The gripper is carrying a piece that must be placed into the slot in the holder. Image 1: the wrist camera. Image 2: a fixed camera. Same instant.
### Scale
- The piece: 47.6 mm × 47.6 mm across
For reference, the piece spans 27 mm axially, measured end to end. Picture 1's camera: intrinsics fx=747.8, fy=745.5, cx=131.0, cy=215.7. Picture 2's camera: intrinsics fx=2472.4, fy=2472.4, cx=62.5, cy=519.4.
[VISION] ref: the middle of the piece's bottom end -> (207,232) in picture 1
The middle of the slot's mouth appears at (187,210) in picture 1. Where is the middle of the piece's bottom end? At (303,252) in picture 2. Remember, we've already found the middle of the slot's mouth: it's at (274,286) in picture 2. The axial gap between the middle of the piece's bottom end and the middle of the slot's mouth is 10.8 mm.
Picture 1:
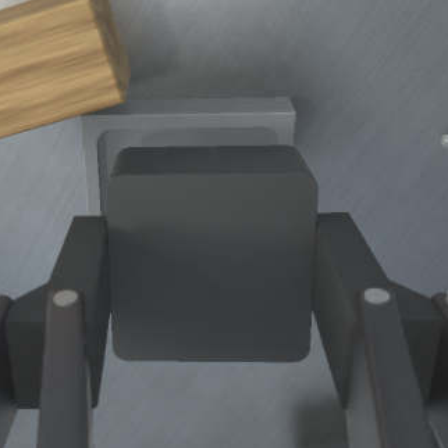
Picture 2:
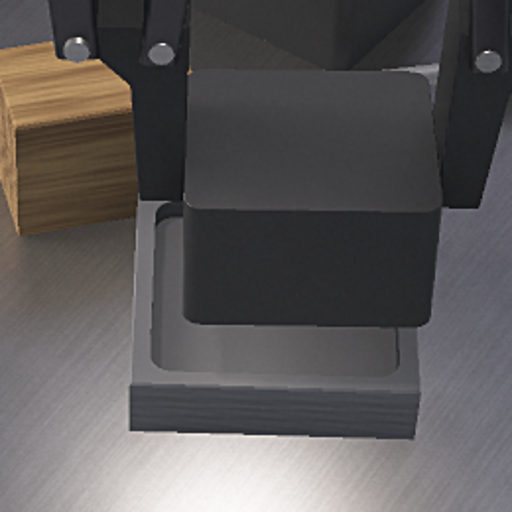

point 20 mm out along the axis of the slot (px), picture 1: (188,244)
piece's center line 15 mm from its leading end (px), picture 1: (209,253)
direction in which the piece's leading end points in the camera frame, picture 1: [0.07, -0.32, 0.94]
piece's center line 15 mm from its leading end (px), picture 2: (307,189)
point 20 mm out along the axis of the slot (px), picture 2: (279,212)
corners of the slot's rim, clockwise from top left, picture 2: (155,200), (391,206), (400,377), (149,370)
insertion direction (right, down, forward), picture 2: [0.01, 0.64, 0.77]
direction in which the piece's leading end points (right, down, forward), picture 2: [0.02, 0.74, 0.68]
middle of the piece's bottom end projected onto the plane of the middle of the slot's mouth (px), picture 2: (299,291)
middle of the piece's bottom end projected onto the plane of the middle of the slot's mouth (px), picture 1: (205,214)
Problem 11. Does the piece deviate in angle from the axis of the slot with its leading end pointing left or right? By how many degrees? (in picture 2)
right, 1°
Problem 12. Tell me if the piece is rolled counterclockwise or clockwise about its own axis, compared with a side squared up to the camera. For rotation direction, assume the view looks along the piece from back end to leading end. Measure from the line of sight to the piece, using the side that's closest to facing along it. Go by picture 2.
counterclockwise
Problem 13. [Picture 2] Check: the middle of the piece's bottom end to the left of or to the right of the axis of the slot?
right
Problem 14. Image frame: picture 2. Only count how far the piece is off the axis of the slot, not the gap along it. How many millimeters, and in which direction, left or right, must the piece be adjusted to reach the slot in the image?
5.2 mm, left
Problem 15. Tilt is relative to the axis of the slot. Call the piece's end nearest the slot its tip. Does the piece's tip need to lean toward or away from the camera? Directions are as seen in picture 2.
It needs to lean away from the camera.
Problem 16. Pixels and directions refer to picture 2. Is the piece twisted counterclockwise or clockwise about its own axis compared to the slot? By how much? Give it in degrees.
0°
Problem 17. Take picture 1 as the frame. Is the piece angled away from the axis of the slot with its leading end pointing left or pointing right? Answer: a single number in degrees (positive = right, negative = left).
0
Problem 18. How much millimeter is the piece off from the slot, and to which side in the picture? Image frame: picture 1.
5.1 mm to the right
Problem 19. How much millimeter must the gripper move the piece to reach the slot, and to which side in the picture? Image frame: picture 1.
5.1 mm to the left
